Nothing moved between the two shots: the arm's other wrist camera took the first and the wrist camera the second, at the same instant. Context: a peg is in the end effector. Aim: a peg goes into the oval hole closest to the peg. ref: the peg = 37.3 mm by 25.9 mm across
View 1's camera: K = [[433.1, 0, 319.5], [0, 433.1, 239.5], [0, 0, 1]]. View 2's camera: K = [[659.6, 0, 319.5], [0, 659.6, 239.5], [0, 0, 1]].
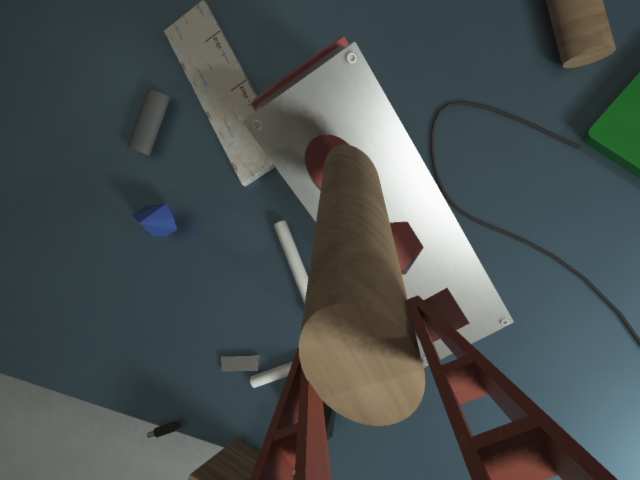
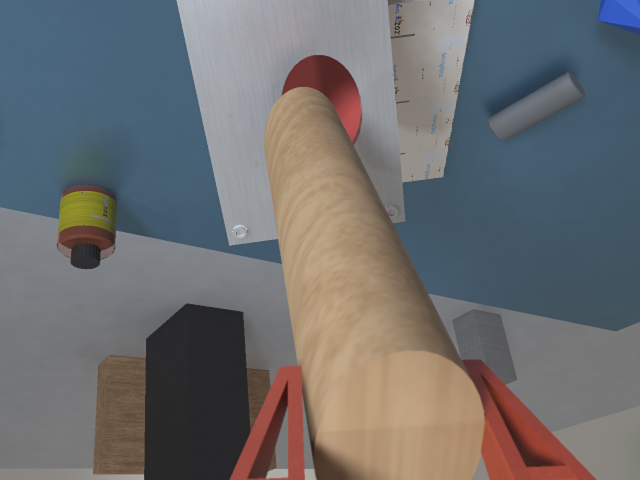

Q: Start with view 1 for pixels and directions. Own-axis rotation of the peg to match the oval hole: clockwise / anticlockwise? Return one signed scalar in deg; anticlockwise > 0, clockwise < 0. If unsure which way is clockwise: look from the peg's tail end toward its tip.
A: 6.8

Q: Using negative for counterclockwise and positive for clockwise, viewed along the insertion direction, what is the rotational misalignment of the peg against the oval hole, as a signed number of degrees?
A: +6.8°

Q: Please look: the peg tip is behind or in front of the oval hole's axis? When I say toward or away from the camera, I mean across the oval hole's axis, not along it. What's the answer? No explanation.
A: In front

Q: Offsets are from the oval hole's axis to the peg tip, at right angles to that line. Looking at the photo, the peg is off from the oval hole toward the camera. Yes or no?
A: Yes

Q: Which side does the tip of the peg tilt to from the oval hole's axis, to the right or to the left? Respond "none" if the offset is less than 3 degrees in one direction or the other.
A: Right

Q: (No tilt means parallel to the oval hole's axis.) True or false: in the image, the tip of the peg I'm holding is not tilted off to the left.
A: True

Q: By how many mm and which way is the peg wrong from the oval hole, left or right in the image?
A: 7.3 mm right

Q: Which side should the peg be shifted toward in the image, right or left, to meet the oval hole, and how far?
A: Left, 7.3 mm
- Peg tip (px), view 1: (352, 179)
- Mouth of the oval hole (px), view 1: (334, 167)
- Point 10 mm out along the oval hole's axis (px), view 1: (335, 172)
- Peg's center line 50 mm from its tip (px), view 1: (354, 219)
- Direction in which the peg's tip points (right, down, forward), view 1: [0.05, -0.44, 0.90]
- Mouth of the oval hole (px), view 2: (321, 111)
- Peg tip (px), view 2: (303, 143)
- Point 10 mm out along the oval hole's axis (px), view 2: (323, 118)
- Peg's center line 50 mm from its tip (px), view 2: (324, 209)
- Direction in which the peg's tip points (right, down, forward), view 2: [-0.13, -0.47, 0.87]
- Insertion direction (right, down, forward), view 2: [-0.04, -0.44, 0.90]
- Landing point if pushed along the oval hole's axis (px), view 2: (301, 114)
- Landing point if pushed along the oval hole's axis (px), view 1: (345, 160)

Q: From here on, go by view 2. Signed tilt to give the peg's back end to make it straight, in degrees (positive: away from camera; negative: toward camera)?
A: -2.8°

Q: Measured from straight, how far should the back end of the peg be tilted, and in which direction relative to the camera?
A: 2.8°, toward the camera
